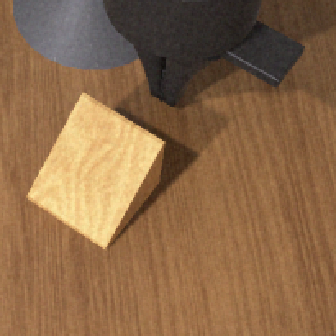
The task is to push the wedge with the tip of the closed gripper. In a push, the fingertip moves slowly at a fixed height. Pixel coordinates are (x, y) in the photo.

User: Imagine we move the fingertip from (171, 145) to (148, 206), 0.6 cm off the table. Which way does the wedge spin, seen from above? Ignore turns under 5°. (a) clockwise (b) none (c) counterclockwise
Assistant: a
